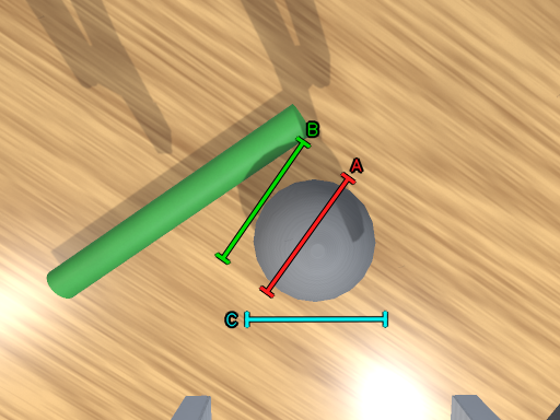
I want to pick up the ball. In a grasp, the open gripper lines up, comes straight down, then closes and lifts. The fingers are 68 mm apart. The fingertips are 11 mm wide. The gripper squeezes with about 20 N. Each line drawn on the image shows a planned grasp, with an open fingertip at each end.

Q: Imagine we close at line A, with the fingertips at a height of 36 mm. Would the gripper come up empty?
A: No
